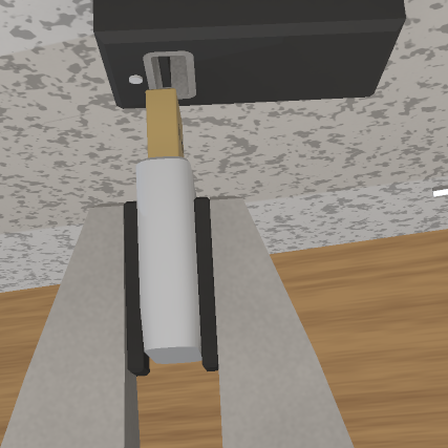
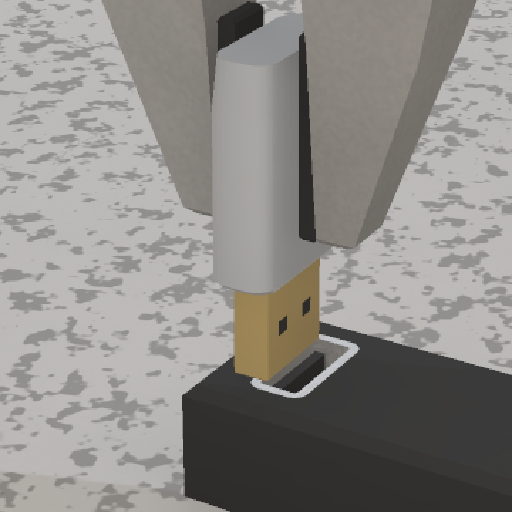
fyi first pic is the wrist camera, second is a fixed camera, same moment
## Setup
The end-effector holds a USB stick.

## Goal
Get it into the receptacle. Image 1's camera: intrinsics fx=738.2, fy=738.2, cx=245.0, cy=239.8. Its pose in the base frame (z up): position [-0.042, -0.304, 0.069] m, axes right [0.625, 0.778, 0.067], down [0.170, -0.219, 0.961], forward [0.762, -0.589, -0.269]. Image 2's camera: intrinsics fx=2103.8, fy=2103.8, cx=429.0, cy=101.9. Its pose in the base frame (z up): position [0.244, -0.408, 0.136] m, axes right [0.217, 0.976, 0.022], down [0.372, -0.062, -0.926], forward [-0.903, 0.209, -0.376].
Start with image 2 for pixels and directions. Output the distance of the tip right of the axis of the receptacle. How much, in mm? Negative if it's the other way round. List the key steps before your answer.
Tip at (277, 355), receptacle at (305, 365)
Gap along the axis ≈ 2.8 mm
Pushed straight in, it lands at (277, 377)
Its miss has a component of 28.5 px left
Scale that way ≈ 8.64 px/mm
Offset = 28.5 / 8.64 = 3.3 mm
So: -3.3
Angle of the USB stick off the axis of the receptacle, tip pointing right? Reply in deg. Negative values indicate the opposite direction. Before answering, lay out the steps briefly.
Tip at (277, 355)
30 mm back along its center line: (277, 113)
If it were straight, that would be at (275, 114)
The difference has a component of 2.1 px right
At about 9.16 px/mm, that's 2.1 / 9.16 = 0.2 mm
Its back end leans asin(0.2 / 30) = 0° that way
So: 0
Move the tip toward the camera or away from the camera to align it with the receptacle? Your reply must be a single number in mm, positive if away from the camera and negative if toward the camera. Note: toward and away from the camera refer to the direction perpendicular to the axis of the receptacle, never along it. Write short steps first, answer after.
Image 2: tip at (277, 355), receptacle at (305, 365)
Image 1: tip at (164, 106), receptacle at (171, 76)
Let g be the gap along the axis, d the offset away from image 2's camera, and s the offset to the right in image 2
s ≈ -3.3 mm
In image 2 it looks 1.1 mm out along the axis: 0.87 g + 0.49 d = 1.1
In image 1 it looks 4.5 mm out along the axis: 0.88 g - 0.39 d - 0.27 s = 4.5
Solving: g = 2.9 mm, d = -2.8 mm
So: 2.8
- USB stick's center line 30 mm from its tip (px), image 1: (172, 295)
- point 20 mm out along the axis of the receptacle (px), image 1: (176, 202)
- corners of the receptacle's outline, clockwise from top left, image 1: (150, 56), (185, 54), (189, 95), (157, 96)
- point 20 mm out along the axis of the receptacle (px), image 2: (305, 209)
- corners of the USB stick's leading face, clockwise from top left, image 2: (233, 373), (286, 329), (319, 338), (267, 383)
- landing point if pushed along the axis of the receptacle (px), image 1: (164, 89)
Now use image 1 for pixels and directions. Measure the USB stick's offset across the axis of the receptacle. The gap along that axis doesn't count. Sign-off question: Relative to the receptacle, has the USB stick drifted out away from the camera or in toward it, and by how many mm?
Out away from the camera, 4.1 mm
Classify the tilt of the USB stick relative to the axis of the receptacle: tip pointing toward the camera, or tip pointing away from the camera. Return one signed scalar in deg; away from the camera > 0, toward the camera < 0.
1
